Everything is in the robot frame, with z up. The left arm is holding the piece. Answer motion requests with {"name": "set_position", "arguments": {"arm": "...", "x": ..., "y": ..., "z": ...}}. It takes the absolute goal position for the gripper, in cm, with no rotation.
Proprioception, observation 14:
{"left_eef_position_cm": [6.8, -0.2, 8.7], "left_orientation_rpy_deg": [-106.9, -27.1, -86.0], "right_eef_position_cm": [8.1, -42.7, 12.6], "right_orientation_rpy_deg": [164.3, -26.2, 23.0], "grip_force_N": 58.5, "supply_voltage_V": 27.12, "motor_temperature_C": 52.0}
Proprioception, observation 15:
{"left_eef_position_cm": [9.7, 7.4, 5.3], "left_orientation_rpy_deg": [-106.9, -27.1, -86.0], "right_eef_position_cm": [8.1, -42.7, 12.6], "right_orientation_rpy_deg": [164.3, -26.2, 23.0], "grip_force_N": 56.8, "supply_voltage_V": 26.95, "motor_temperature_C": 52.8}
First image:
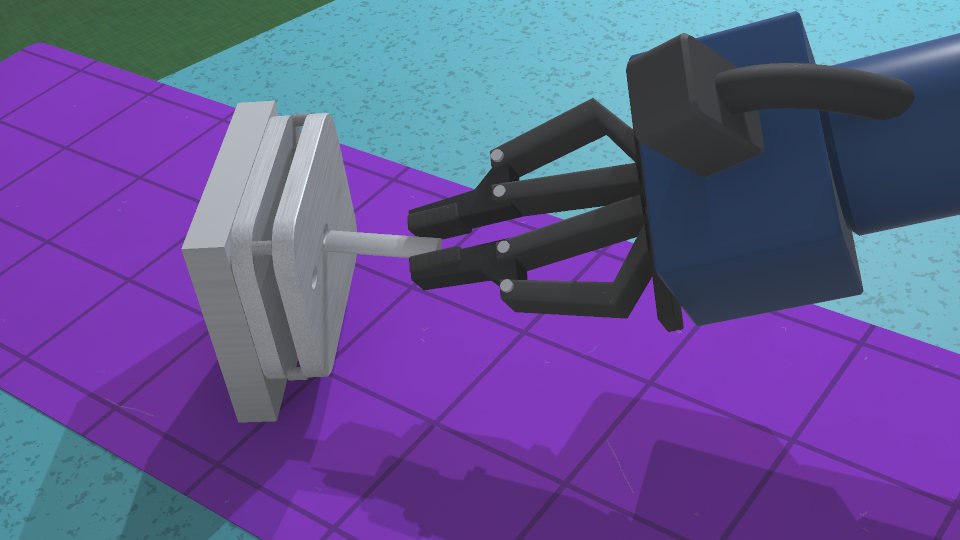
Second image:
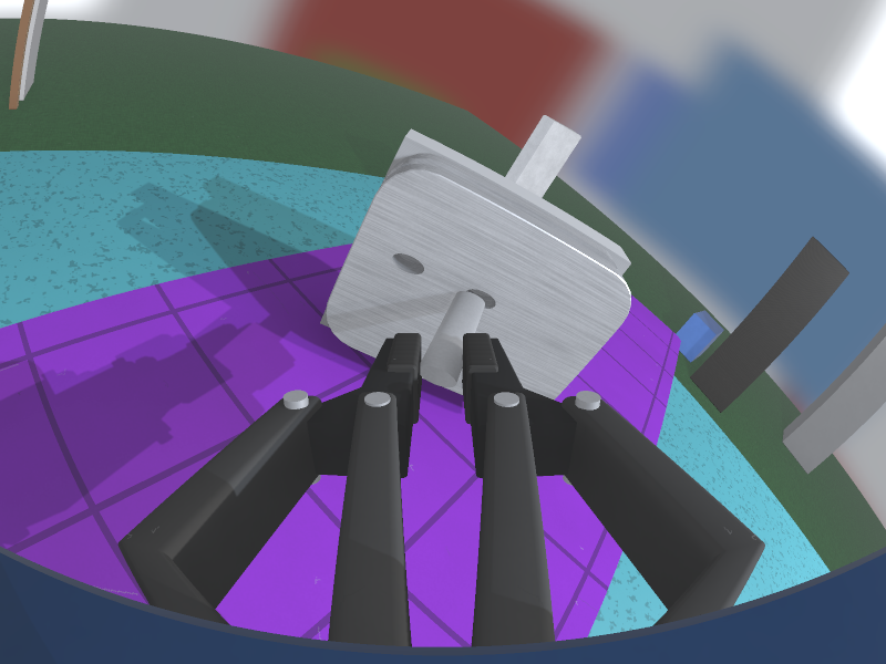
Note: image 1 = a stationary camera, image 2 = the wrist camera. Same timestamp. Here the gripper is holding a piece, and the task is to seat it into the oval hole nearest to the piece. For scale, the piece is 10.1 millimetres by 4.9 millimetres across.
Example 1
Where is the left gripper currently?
[9.7, 7.4, 5.3]
